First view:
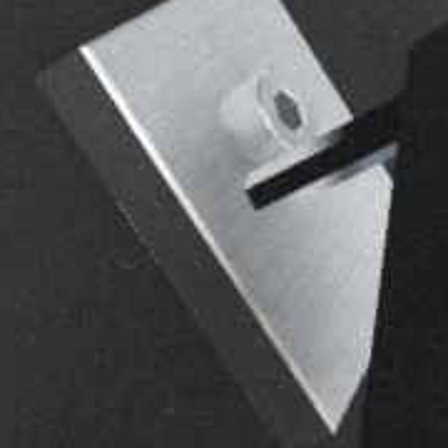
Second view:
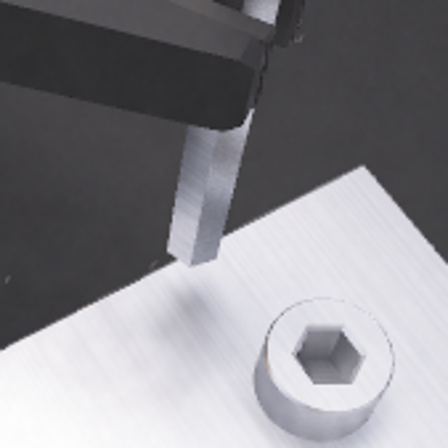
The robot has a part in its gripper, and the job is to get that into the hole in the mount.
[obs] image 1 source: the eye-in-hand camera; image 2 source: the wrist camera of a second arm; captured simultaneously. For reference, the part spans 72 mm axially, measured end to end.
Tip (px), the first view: (258, 195)
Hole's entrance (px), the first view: (290, 110)
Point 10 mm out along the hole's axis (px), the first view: (332, 87)
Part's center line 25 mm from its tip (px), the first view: (380, 134)
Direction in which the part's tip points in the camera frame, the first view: [-0.79, 0.44, 0.42]
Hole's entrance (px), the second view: (329, 353)
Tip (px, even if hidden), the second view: (193, 245)
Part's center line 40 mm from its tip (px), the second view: (234, 42)
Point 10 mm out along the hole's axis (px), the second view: (346, 318)
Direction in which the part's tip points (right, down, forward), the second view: [-0.01, 0.44, 0.90]
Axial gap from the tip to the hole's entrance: 0.2 mm
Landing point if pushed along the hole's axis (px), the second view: (193, 246)
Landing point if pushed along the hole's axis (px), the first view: (257, 196)
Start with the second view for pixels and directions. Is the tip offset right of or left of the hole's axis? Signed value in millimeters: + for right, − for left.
-21.8
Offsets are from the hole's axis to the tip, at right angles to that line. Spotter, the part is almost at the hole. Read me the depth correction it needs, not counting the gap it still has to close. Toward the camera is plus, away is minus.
+10.0 mm
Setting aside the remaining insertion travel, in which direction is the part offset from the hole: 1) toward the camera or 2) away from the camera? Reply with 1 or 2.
2
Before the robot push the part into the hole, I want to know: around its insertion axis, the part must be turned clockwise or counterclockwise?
Clockwise
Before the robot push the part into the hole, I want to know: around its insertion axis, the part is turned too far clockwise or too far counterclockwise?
Too far counterclockwise
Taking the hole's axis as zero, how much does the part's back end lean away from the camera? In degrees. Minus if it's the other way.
1
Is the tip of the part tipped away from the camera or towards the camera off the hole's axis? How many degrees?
Towards, 1°
